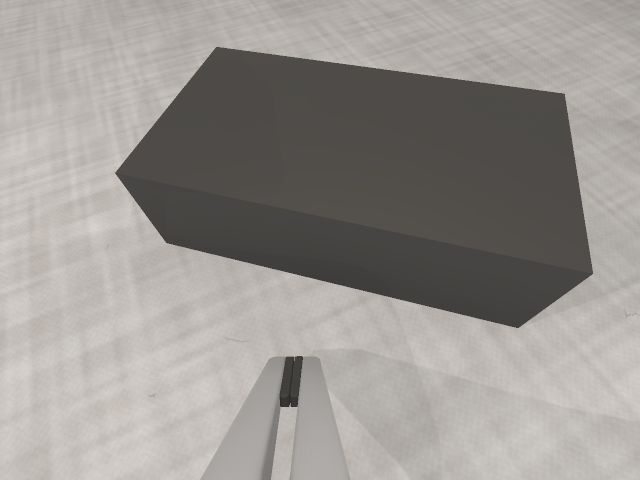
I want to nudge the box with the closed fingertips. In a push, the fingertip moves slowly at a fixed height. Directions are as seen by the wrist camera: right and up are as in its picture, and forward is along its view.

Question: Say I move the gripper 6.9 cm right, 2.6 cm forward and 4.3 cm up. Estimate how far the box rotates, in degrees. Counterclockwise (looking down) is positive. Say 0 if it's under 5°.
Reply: 26

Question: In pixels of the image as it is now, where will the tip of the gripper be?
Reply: (481, 222)

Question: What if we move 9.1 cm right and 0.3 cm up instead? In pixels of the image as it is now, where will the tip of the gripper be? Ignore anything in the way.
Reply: (595, 351)

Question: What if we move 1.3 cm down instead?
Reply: (294, 404)

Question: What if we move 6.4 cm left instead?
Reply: (84, 361)
